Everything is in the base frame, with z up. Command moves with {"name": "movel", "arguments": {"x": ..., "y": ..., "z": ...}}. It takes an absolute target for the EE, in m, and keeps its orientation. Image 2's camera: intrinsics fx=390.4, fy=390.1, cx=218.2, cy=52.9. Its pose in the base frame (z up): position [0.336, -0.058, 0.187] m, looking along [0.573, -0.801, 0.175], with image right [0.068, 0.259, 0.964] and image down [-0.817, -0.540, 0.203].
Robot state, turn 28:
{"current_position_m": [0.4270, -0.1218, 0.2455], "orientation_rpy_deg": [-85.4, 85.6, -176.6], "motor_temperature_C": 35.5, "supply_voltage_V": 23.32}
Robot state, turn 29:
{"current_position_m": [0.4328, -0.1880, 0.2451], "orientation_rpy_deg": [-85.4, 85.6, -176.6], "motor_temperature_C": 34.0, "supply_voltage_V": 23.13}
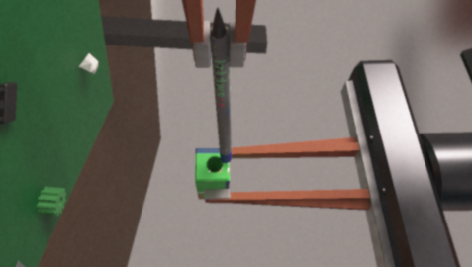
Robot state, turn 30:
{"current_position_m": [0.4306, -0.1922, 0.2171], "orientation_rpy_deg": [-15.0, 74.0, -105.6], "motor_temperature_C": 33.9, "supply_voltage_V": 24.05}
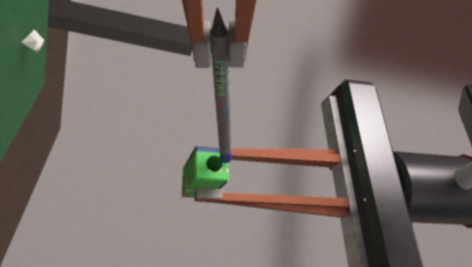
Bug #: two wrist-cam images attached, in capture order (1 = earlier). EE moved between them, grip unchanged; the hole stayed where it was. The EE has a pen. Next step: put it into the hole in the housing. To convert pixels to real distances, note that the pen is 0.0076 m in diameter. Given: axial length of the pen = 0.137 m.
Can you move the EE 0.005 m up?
{"name": "movel", "arguments": {"x": 0.4306, "y": -0.1922, "z": 0.2221}}
